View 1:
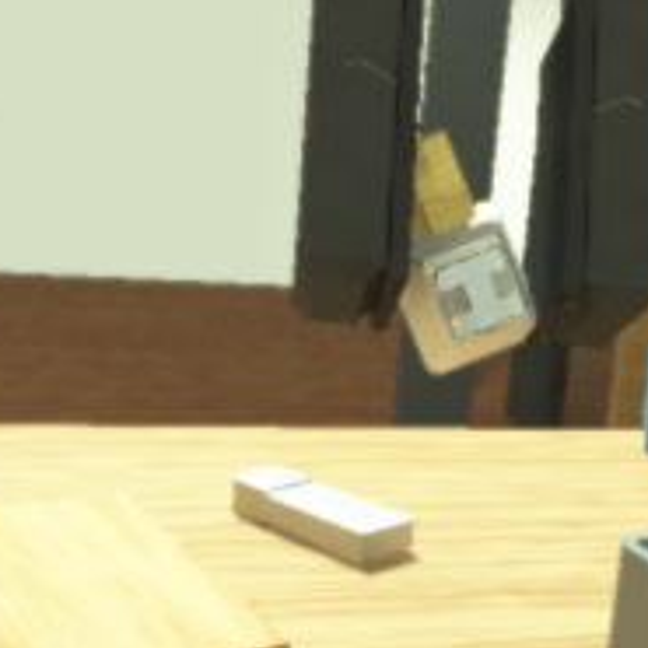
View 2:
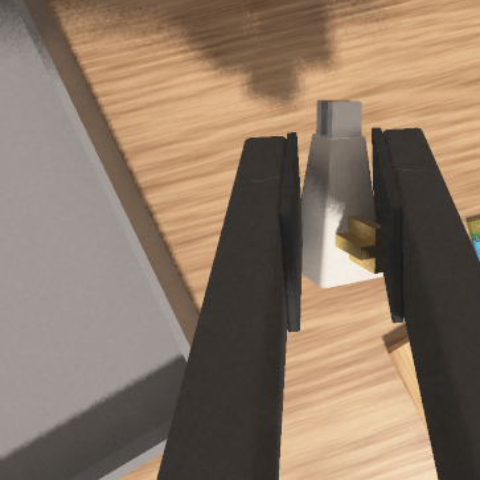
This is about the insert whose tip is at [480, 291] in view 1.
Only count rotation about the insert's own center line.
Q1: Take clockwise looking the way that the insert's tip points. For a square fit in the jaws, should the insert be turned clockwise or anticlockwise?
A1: anticlockwise
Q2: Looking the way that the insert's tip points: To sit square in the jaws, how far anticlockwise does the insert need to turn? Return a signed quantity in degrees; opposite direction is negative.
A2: 27.4
